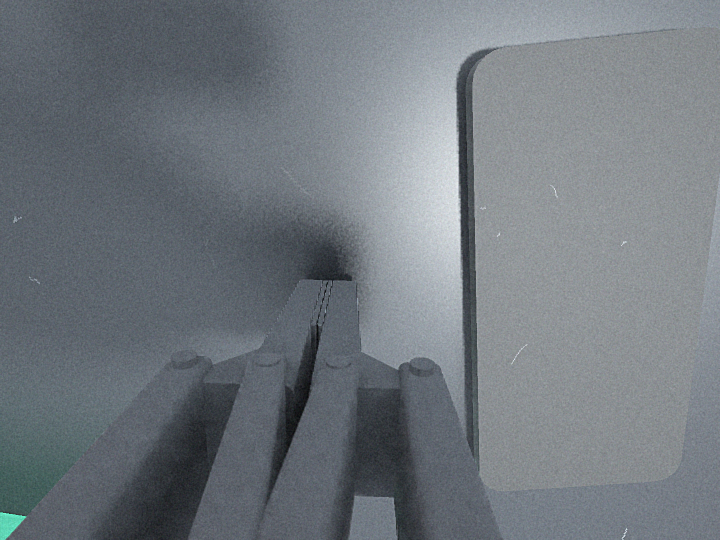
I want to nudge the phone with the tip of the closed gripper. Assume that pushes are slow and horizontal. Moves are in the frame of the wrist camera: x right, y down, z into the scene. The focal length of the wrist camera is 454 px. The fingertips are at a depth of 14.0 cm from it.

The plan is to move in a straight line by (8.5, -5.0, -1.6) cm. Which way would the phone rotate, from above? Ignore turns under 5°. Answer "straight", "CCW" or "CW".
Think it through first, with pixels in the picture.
The push goes from (327, 316) to (635, 139).
In the picture, it goes mostly right.
The center of mass is at (583, 290).
The push's line passes above the center of mass.
Pushing right, above the center of mass, turns it clockwise.
Answer: CW
